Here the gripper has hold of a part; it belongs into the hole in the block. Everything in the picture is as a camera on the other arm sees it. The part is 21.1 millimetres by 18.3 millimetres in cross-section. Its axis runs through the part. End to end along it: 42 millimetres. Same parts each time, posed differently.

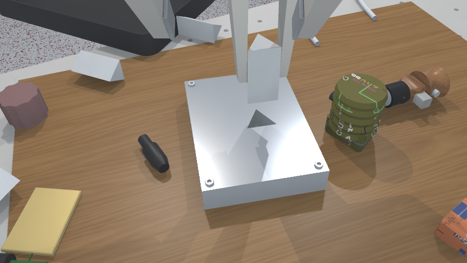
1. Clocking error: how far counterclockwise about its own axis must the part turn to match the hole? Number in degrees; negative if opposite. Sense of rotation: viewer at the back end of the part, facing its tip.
0
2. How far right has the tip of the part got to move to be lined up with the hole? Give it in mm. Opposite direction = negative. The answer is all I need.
0.0
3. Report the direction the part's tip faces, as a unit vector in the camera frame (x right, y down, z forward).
[0.02, 0.71, 0.70]
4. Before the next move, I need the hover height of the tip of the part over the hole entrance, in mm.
22.6 mm

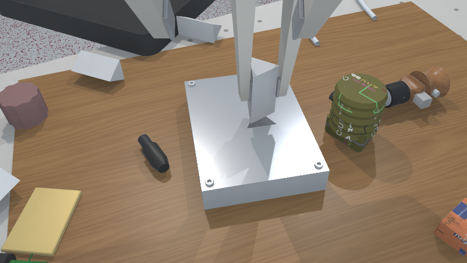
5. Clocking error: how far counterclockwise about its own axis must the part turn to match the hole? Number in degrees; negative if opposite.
-24
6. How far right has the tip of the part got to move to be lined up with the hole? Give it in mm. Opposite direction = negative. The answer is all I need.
1.9
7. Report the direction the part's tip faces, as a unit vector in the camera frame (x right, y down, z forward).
[-0.01, 0.67, 0.74]
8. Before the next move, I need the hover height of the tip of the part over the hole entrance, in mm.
8.0 mm

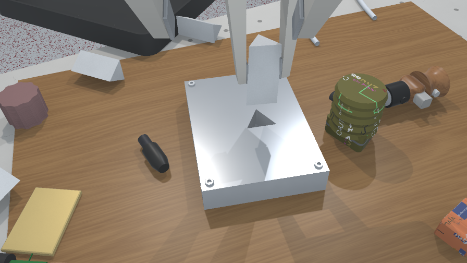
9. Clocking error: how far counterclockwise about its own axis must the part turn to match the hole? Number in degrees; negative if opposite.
-1
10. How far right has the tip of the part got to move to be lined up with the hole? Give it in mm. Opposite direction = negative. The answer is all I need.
0.9
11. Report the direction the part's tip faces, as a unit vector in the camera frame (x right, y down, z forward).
[-0.02, 0.82, 0.58]
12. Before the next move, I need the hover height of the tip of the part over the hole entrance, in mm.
22.8 mm

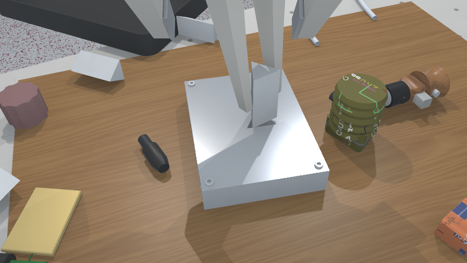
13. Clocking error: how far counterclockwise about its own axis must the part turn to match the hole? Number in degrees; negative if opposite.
-21
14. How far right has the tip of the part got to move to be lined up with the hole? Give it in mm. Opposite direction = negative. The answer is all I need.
0.0
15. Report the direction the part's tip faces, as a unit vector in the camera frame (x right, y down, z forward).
[0.02, 0.71, 0.70]
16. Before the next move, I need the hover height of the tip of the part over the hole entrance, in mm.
2.5 mm

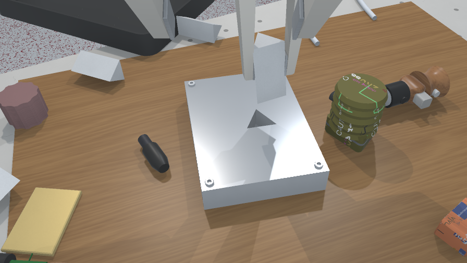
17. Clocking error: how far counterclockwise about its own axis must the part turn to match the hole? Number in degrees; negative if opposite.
-8
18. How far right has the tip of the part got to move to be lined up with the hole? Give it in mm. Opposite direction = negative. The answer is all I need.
-5.3
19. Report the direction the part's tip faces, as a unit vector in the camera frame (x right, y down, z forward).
[0.11, 0.74, 0.67]
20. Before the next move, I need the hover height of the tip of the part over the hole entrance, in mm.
23.2 mm

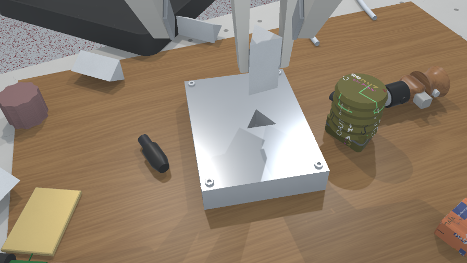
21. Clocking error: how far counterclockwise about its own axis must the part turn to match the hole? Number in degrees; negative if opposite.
-9
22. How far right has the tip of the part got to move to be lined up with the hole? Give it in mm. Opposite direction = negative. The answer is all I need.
0.9
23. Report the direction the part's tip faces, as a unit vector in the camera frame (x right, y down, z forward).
[0.01, 0.64, 0.77]
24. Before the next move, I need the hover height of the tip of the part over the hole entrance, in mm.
29.0 mm

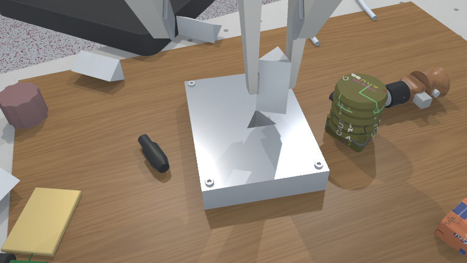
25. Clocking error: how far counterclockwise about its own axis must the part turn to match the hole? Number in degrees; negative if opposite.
21
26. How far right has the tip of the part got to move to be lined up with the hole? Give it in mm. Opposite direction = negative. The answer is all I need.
-8.1
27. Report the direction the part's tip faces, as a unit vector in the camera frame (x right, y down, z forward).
[0.00, 0.73, 0.68]
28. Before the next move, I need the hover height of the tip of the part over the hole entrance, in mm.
12.1 mm

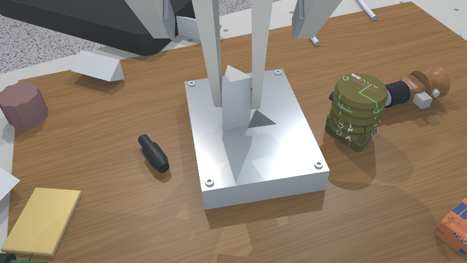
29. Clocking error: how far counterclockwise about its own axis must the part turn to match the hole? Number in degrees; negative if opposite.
-10
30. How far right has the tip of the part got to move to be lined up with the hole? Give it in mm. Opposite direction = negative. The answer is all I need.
19.4
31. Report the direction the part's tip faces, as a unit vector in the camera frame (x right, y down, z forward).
[-0.02, 0.71, 0.70]
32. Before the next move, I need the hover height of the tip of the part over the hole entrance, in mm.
1.0 mm
